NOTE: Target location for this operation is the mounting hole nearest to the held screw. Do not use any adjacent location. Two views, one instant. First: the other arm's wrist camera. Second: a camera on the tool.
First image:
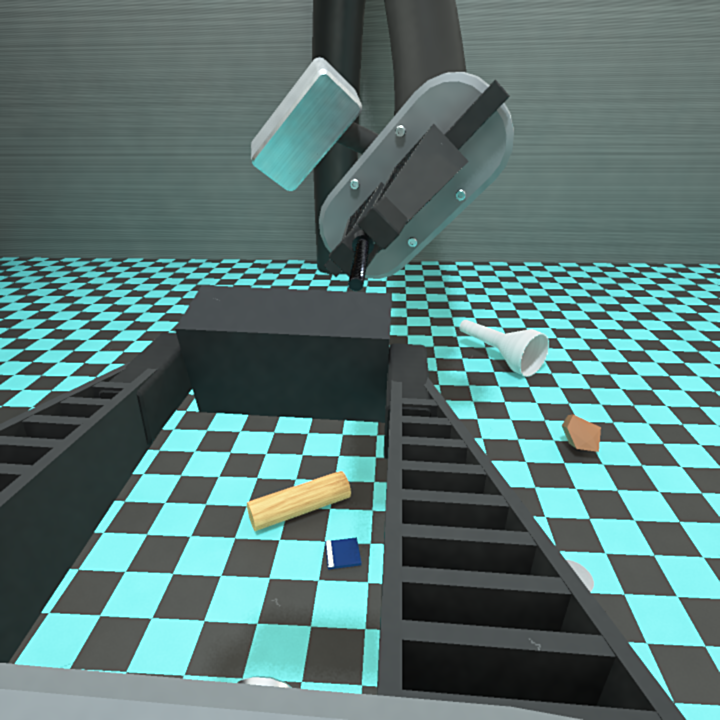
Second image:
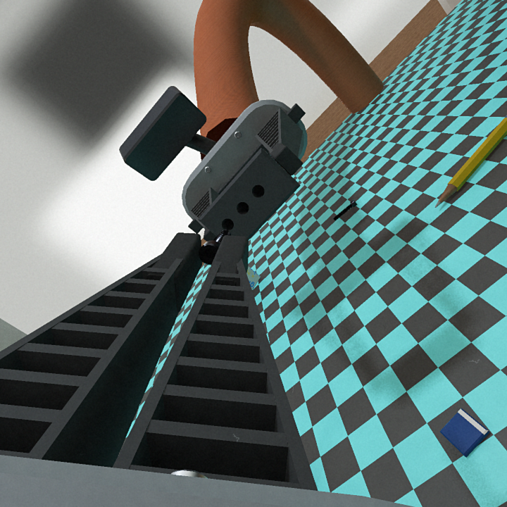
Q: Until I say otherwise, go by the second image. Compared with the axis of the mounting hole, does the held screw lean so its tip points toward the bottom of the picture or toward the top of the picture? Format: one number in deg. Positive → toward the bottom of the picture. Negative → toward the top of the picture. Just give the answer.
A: -0.6

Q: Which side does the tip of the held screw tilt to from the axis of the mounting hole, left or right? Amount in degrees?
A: 0.0°
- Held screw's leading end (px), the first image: (355, 284)
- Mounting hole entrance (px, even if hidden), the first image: (356, 330)
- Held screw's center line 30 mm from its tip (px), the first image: (363, 241)
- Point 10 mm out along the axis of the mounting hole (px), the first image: (359, 309)
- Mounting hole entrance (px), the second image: (227, 224)
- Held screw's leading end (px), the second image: (225, 235)
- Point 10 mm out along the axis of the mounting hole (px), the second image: (224, 228)
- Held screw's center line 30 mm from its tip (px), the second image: (210, 253)
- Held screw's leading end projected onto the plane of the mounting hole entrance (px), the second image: (234, 224)
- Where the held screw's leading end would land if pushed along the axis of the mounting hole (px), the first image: (346, 338)

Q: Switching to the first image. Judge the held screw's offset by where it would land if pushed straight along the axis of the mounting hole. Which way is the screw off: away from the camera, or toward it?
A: away

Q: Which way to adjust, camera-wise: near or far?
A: Near.
